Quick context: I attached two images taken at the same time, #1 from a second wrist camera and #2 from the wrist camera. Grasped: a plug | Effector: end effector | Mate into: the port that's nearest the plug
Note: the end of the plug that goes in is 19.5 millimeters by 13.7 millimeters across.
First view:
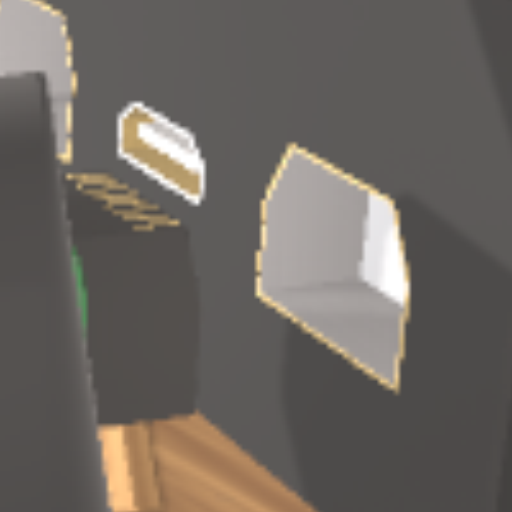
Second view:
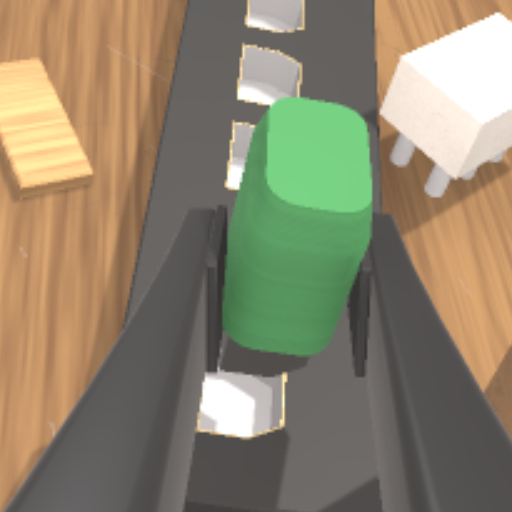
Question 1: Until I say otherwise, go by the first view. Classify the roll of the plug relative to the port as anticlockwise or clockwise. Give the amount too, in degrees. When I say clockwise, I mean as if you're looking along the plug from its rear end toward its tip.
Anticlockwise, 1°
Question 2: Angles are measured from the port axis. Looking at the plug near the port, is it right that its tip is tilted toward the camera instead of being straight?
Yes
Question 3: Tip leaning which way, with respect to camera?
Toward the camera.
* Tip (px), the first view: [142, 281]
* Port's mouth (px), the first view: [331, 256]
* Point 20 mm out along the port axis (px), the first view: [113, 284]
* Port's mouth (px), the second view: [244, 384]
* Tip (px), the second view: [264, 327]
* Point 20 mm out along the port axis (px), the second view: [267, 317]
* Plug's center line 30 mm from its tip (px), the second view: [304, 197]
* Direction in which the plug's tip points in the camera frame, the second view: [-0.21, 0.73, 0.65]
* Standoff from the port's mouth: 18 mm
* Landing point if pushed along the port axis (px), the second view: [243, 385]
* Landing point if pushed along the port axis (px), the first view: [332, 257]
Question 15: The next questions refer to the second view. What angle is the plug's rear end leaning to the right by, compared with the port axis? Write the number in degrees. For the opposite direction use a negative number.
-1
